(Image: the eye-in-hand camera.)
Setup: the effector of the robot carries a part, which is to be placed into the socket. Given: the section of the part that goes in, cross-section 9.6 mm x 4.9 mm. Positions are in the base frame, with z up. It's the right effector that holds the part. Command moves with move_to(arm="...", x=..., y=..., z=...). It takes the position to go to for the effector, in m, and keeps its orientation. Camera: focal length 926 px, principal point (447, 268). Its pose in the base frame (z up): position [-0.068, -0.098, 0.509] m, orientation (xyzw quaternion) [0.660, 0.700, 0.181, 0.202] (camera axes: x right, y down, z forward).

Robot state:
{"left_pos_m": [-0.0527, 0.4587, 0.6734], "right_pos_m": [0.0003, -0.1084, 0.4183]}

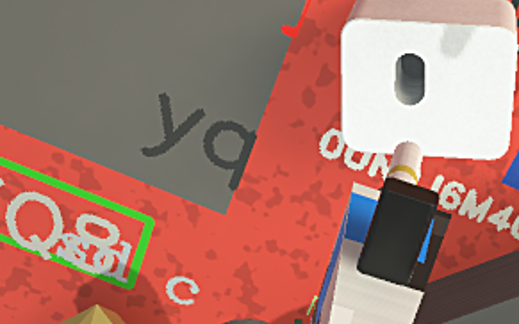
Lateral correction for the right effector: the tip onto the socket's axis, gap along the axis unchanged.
move_to(arm="right", x=-0.0050, y=-0.1098, z=0.4183)
